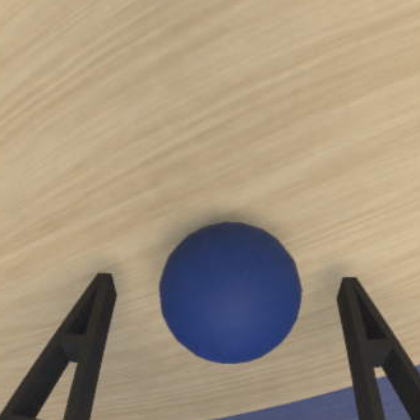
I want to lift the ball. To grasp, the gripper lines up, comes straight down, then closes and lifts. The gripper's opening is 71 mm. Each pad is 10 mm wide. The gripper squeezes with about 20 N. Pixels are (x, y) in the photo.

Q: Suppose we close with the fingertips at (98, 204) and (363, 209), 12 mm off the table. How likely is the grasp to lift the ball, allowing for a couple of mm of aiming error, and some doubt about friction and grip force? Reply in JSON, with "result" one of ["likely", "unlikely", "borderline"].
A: {"result": "unlikely"}
